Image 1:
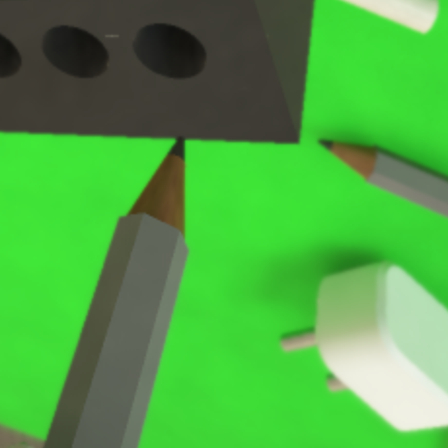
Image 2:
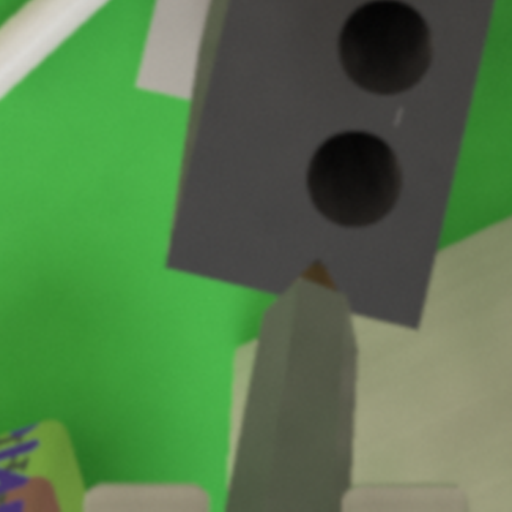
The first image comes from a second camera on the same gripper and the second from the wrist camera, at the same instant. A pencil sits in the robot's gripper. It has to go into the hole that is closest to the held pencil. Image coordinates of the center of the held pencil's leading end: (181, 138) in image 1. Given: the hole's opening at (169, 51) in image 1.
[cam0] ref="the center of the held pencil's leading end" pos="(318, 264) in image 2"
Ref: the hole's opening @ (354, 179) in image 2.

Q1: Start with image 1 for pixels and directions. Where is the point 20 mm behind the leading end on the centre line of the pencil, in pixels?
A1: (135, 294)
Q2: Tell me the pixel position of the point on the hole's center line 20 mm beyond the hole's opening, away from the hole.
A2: (135, 172)
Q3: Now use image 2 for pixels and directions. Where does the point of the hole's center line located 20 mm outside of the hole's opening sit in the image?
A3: (367, 292)
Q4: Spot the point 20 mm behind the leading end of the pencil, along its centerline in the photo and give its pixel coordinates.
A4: (305, 374)
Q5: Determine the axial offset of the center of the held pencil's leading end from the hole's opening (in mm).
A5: 11.7 mm
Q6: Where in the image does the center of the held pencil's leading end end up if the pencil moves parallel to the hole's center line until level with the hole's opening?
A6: (315, 200)
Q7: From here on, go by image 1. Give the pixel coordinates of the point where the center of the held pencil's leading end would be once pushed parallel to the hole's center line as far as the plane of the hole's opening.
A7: (198, 70)
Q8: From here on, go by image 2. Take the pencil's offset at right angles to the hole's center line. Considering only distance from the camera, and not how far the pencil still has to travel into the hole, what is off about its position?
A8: It is too far from the camera
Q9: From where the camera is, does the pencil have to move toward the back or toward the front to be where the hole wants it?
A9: front
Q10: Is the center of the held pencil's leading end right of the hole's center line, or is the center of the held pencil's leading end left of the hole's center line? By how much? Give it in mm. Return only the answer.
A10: left, 4.5 mm
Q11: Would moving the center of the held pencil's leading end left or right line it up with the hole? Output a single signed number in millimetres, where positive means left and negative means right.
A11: -4.5
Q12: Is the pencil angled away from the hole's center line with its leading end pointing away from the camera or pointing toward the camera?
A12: away
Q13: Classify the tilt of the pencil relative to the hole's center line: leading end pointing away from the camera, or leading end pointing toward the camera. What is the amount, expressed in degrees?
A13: away, 8 degrees
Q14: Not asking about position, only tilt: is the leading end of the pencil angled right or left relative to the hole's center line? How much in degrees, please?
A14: right, 4 degrees
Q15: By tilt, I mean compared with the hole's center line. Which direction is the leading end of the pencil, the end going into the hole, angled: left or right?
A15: right
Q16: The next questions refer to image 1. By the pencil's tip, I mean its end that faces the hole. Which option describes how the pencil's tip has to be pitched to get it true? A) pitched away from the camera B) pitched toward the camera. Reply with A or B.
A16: A
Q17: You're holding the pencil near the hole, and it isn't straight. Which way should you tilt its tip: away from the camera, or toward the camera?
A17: away
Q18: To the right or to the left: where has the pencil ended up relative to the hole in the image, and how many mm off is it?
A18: To the right, 4.5 mm
